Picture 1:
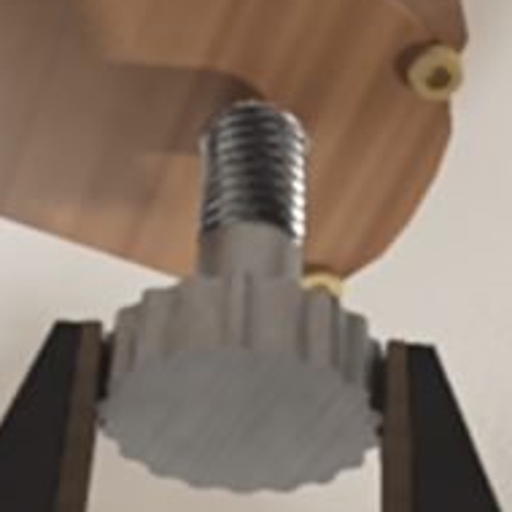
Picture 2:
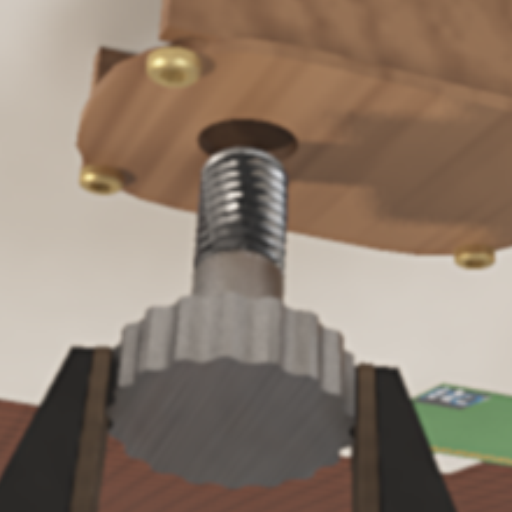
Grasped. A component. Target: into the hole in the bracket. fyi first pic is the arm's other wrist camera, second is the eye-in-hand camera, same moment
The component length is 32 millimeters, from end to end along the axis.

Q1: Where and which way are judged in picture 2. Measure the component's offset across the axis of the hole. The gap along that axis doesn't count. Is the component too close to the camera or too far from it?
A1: Too far

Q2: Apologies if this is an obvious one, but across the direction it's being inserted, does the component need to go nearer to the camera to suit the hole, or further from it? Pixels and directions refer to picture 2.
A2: nearer

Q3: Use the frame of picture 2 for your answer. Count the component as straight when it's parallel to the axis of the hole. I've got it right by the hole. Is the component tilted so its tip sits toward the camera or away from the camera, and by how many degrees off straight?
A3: Tip away from the camera, 16.2°
